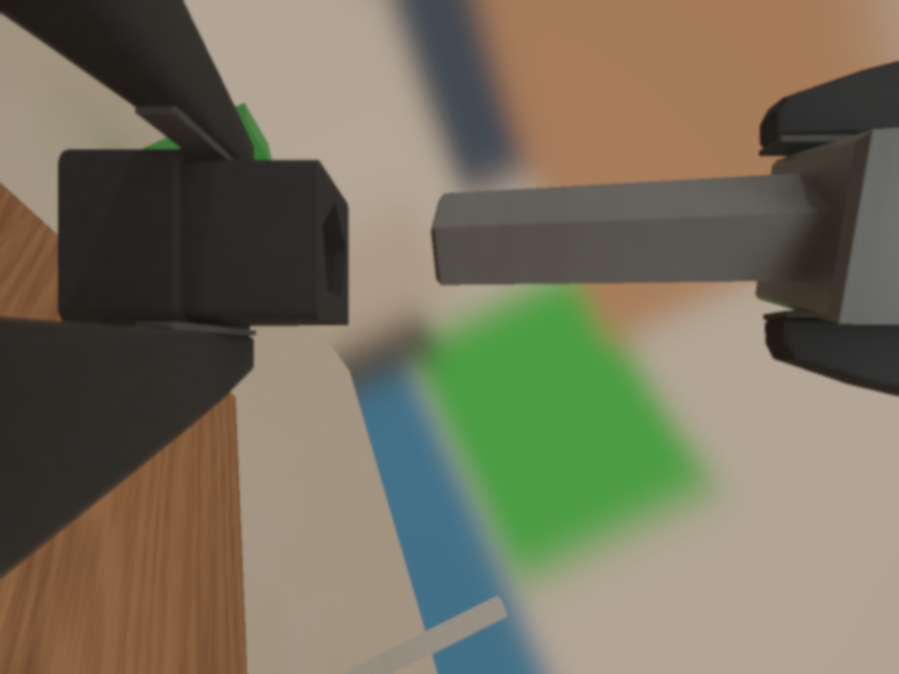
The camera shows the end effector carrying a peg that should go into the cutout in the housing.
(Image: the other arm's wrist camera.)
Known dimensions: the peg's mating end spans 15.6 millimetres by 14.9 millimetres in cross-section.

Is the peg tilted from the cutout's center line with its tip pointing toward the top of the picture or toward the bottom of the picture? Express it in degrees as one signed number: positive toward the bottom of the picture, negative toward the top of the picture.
+2

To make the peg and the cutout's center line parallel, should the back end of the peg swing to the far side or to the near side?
far side

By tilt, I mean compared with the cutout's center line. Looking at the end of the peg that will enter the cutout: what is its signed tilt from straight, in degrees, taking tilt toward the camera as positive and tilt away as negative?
-12°

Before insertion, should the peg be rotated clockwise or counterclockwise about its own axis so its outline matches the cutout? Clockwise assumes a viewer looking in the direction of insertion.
clockwise

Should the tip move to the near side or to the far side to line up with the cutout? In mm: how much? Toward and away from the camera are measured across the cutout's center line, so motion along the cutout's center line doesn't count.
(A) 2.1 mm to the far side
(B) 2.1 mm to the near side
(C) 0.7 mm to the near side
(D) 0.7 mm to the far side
B

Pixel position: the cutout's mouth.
[335, 253]

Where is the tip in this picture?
[439, 243]

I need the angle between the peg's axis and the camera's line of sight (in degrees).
78°

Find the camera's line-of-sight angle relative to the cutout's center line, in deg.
77°

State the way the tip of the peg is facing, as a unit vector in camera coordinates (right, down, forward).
[-0.98, -0.02, 0.21]

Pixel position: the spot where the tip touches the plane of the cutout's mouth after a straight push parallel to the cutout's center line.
[337, 243]
